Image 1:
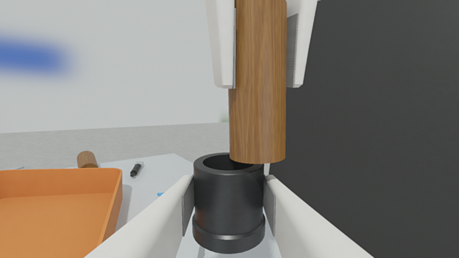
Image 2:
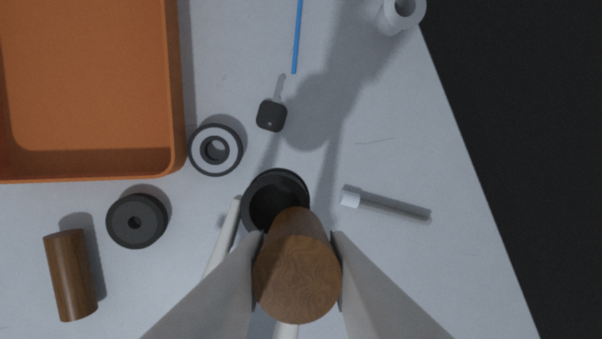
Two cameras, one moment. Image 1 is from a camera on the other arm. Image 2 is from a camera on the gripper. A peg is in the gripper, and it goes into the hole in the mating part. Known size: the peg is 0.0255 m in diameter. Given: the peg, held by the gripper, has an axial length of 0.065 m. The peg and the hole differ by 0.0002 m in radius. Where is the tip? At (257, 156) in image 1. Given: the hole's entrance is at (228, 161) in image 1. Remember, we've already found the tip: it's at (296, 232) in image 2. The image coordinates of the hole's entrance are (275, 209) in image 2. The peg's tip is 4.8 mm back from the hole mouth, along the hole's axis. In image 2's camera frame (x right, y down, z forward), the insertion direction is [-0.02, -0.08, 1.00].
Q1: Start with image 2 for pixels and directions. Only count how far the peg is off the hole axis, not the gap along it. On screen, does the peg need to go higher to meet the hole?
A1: Yes

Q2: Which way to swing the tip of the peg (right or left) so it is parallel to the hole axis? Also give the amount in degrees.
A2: 1° left

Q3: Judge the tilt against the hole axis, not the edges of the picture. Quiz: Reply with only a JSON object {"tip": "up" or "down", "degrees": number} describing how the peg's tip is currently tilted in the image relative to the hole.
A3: {"tip": "down", "degrees": 3}

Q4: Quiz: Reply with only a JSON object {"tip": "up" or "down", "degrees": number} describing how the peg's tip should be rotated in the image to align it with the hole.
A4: {"tip": "up", "degrees": 3}
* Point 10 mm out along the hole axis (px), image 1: (228, 142)
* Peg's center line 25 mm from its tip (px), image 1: (256, 102)
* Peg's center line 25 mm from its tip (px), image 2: (296, 245)
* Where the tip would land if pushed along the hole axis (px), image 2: (296, 230)
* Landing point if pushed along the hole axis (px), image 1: (256, 166)
